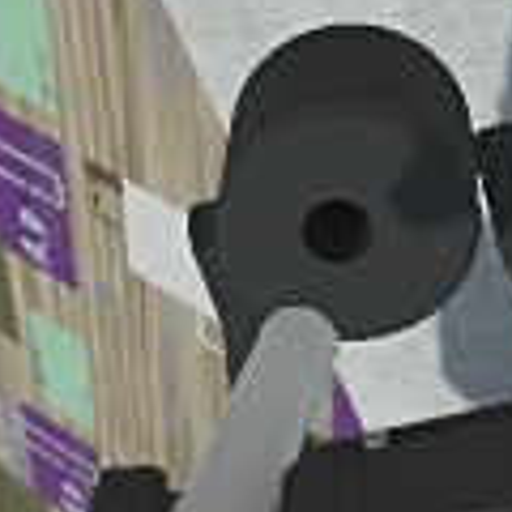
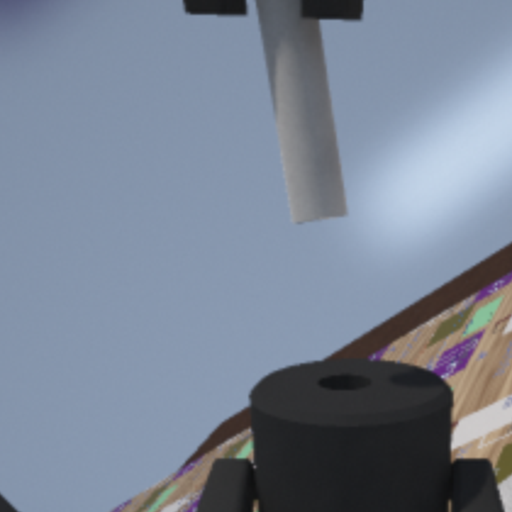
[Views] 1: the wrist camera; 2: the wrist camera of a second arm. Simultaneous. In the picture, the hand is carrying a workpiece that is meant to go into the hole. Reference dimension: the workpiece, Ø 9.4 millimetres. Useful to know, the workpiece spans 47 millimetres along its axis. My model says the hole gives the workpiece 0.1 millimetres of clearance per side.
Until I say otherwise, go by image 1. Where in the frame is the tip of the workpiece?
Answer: (300, 341)
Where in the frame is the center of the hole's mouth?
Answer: (337, 231)
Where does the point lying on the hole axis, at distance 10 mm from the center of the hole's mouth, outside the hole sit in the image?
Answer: (335, 270)
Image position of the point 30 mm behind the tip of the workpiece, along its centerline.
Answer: (239, 479)
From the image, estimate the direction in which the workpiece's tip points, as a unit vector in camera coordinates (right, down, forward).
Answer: [0.22, -0.59, 0.78]
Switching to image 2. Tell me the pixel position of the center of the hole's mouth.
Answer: (344, 382)
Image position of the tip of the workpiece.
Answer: (320, 219)
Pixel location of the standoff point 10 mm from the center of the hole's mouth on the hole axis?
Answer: (343, 326)
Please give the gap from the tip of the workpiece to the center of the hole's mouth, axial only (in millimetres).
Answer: 28 mm
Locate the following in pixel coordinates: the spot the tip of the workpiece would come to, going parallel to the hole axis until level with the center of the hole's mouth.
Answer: (325, 379)
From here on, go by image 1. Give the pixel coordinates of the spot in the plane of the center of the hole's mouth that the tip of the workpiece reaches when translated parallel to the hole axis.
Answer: (308, 228)
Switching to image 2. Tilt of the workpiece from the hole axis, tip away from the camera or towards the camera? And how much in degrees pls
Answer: Towards, 8°
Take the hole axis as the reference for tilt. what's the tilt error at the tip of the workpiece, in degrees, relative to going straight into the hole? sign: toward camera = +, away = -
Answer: +8°
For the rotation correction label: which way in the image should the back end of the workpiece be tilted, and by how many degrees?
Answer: Right, 8°
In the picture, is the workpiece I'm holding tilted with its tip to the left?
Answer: No
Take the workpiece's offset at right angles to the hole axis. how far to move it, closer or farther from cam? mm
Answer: closer, 2 mm
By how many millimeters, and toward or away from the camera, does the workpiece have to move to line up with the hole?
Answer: 2 mm toward the camera.
